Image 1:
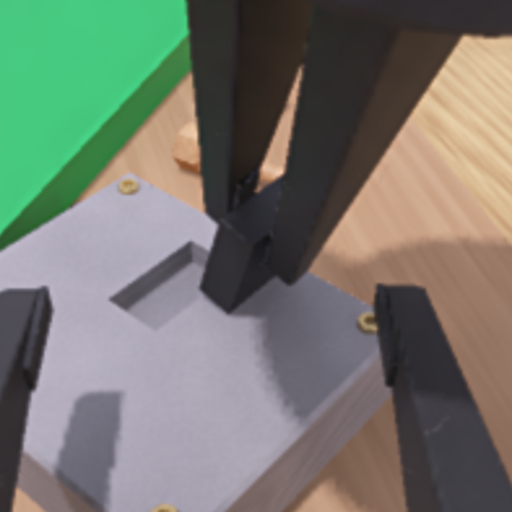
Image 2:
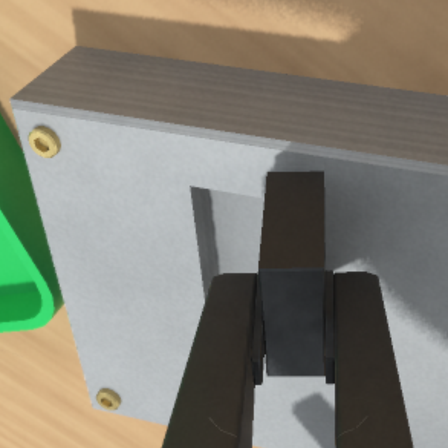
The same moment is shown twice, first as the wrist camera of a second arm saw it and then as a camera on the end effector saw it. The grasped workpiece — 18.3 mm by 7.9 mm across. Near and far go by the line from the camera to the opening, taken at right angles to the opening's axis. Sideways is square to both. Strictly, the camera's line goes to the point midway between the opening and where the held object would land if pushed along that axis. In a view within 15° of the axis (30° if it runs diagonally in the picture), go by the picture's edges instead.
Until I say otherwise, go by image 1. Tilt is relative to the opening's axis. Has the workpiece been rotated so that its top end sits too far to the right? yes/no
yes

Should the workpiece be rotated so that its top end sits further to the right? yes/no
no

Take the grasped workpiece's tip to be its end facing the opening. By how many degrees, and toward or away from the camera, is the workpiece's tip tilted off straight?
13 degrees, away from the camera.

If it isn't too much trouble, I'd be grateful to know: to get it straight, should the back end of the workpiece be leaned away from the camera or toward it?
Away
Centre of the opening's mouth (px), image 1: (174, 283)
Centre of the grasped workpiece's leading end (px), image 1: (243, 278)
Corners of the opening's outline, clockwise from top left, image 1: (107, 299), (190, 240), (238, 267), (155, 331)
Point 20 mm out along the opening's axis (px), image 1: (166, 203)
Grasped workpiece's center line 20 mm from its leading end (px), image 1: (267, 214)
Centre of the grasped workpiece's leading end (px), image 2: (297, 225)
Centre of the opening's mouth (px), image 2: (238, 258)
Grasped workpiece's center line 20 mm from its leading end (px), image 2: (294, 316)
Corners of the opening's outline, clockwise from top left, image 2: (189, 185), (274, 200), (281, 324), (205, 309)
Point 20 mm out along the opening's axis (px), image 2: (185, 341)
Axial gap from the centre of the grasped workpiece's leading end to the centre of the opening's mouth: 1.4 mm
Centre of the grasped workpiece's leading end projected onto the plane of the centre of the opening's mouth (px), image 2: (300, 220)
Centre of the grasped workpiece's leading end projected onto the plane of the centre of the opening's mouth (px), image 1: (243, 283)
